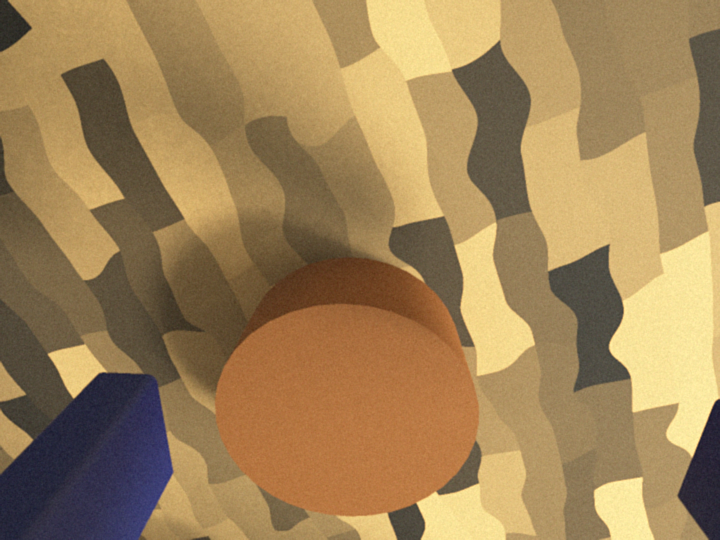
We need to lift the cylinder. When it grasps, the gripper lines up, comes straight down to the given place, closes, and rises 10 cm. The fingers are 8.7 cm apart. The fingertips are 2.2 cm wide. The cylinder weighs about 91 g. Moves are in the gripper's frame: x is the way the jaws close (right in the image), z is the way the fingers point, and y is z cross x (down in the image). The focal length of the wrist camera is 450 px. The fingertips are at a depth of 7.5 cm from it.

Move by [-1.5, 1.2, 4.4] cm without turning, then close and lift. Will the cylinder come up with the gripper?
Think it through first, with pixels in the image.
Open fingertips: [188, 346] and [512, 359]
Their height above the table: 1.7 cm
Way in: clear.
The fingers overlap it by 1.3 cm from their tips.
Width at the pads: 6.5 cm
Once gripped, the pads press on it about 5° from head-on.
Weight: about 91 g
Center of mass: [349, 385], 1.2 cm horizontally from the middle of where it's gripped
The pads can hold that.
Answer: Yes.

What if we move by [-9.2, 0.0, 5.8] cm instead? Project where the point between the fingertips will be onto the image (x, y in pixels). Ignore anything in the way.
[86, 279]

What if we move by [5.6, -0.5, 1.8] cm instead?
[705, 361]
